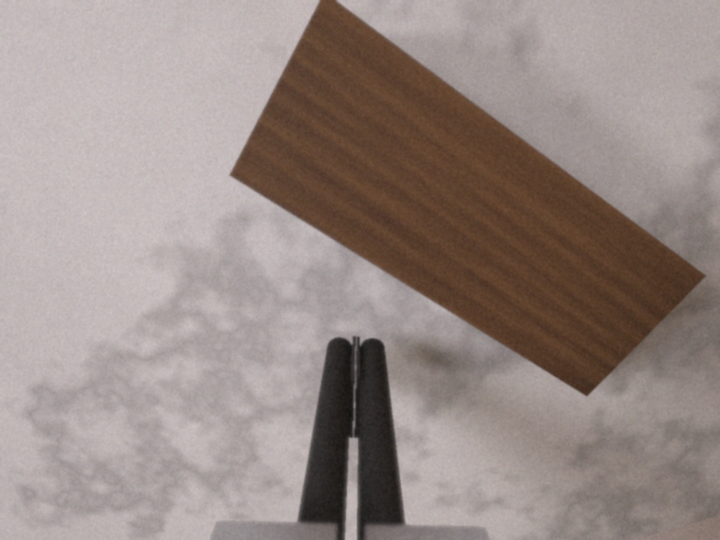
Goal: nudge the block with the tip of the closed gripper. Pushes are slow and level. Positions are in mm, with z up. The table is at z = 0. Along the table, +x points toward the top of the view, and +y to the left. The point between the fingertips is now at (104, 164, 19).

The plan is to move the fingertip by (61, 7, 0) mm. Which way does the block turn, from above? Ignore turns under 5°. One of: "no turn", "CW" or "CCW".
CW
